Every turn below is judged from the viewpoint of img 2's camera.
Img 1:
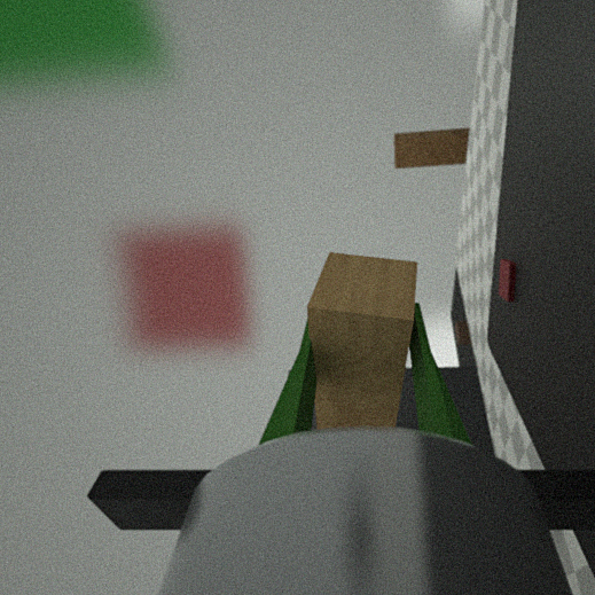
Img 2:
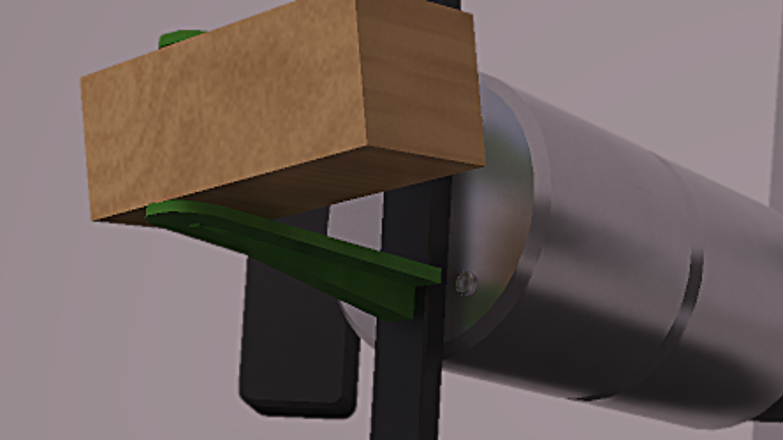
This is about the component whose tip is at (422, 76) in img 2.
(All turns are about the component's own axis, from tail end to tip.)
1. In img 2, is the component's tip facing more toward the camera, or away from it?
toward

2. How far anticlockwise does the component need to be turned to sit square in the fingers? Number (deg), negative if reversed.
-8
